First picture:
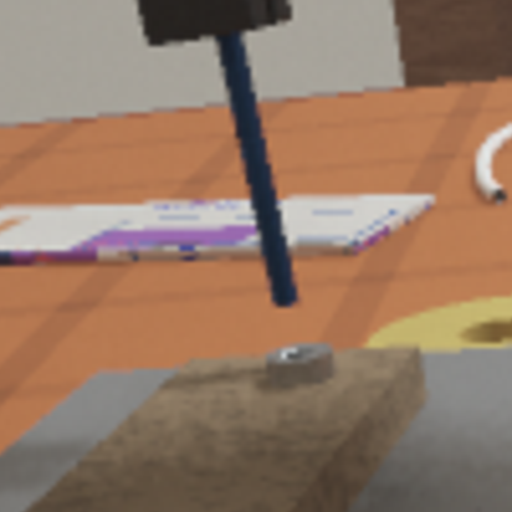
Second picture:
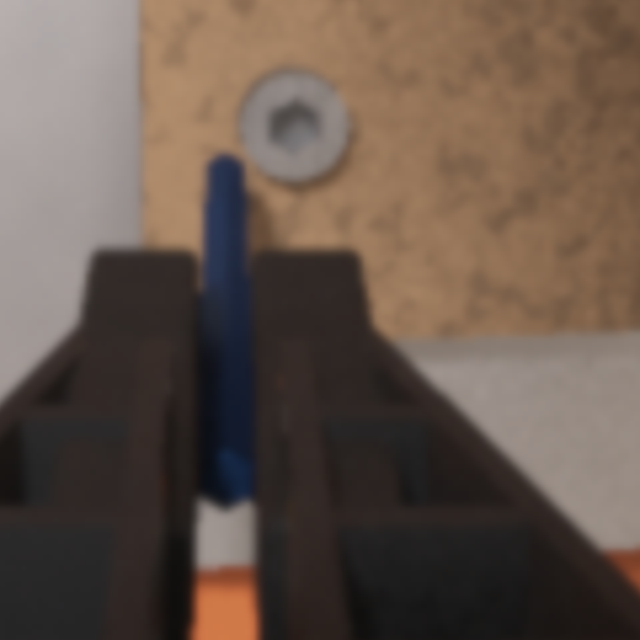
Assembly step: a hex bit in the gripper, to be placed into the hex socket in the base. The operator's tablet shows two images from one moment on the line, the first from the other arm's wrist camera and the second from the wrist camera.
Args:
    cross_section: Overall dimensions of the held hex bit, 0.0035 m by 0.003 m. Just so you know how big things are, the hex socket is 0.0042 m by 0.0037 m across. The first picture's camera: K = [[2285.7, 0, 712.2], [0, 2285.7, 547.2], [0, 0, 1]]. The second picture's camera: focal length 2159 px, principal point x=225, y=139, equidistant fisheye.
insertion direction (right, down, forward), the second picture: [-0.08, -0.21, 0.97]
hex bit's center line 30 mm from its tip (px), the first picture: x=235, y=65
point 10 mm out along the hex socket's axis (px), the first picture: x=285, y=274
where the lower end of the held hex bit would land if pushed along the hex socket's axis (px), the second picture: x=221, y=159

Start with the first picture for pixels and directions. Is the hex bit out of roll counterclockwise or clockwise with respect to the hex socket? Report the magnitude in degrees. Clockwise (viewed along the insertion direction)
Can't tell exactly from this view: somewhere between 20° clockwise and 9° counterclockwise. A closer look or another angle would help.
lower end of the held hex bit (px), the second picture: x=225, y=172
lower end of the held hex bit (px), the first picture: x=286, y=305
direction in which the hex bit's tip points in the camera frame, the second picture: [0.00, -0.28, 0.96]
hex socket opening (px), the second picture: x=294, y=127
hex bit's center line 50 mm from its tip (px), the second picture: x=225, y=453
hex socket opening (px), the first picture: x=298, y=352
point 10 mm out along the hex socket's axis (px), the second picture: x=309, y=156
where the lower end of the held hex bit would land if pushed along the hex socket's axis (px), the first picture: x=292, y=340

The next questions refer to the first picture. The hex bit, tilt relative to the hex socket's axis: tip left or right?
right

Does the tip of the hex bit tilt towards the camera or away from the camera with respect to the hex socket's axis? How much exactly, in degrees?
towards, 5°

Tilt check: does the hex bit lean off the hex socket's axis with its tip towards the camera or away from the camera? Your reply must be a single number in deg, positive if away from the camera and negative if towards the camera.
-5

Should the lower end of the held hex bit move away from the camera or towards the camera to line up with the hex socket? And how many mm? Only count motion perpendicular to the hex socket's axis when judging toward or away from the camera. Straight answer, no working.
towards, 6.2 mm
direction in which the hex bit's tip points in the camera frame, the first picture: [0.16, 0.95, 0.28]

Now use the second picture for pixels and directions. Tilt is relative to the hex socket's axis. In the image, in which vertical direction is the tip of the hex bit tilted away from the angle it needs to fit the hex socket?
Up

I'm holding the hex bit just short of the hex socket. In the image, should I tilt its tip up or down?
Down
